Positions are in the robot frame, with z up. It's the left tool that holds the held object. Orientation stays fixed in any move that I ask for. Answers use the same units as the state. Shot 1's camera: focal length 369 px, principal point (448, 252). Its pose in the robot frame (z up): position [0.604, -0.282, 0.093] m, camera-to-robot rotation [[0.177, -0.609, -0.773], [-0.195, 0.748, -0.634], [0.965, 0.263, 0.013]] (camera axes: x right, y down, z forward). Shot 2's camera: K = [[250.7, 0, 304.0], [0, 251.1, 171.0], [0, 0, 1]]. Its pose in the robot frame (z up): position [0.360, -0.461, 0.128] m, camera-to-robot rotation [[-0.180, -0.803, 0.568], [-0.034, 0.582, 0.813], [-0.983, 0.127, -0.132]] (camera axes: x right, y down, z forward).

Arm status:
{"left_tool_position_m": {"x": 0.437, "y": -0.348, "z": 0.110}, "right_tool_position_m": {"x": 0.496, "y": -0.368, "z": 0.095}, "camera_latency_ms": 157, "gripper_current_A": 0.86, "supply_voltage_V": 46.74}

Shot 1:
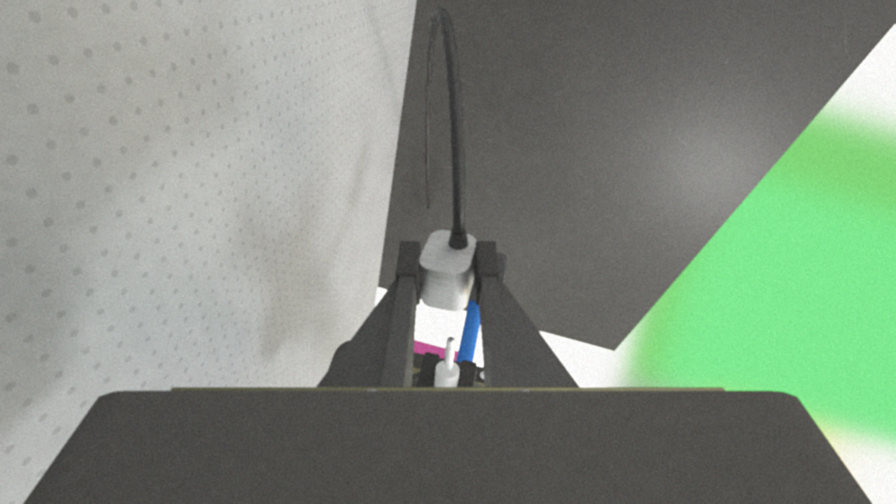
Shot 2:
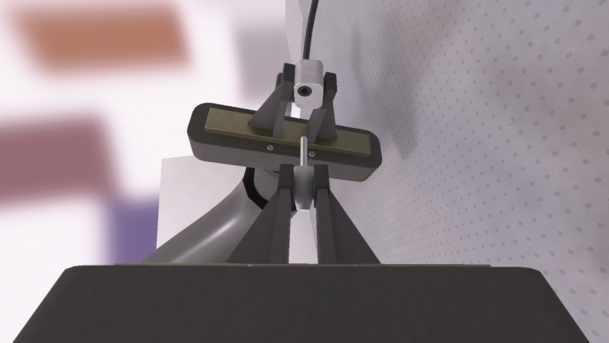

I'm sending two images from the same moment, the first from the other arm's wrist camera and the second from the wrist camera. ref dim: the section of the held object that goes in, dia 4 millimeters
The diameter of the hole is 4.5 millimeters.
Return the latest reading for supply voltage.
46.74 V
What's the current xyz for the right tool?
{"x": 0.496, "y": -0.368, "z": 0.095}
